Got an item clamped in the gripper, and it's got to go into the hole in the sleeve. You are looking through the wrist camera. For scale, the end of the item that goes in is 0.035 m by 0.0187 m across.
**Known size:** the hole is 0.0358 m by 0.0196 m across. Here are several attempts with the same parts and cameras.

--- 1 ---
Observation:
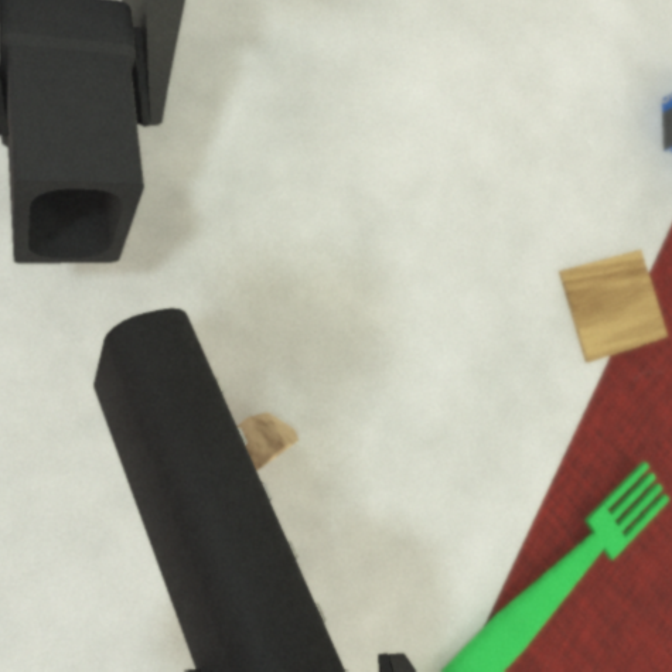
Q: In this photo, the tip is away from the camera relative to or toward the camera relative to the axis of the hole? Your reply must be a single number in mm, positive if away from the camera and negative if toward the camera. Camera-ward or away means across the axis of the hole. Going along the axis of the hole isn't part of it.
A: 1.8
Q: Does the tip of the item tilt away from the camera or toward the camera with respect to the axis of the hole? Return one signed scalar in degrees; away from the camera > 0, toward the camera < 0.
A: 11
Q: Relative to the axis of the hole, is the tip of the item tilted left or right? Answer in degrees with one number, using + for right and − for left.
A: -14
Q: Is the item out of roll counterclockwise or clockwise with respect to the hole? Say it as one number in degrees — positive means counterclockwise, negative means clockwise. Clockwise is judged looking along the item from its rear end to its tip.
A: -3
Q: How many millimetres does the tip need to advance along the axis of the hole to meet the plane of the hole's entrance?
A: 30.8 mm

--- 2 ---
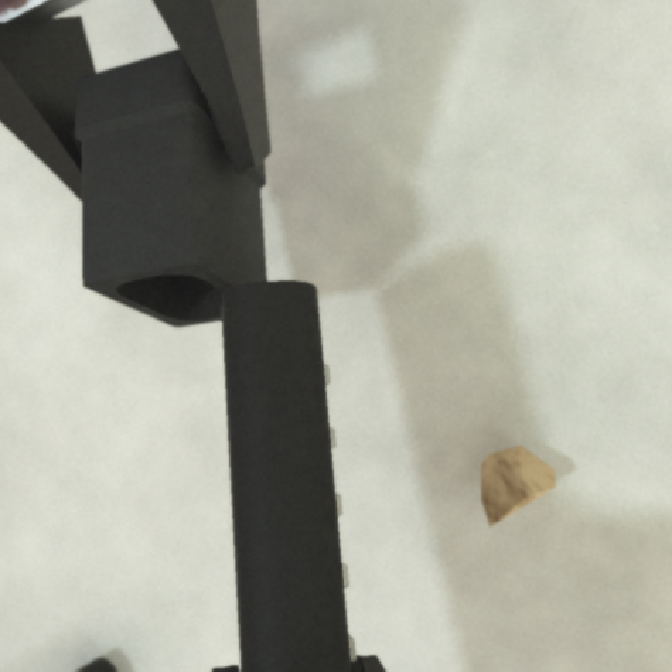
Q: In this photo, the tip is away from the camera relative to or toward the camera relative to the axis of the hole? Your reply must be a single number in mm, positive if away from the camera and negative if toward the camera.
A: -9.2
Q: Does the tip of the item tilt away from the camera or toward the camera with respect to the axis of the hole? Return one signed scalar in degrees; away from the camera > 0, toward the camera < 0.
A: 0
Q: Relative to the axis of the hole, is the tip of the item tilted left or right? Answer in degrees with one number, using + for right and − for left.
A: 0
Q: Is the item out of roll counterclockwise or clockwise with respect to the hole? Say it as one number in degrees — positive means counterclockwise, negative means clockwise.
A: -24
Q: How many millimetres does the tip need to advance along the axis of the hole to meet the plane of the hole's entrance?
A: 5.1 mm
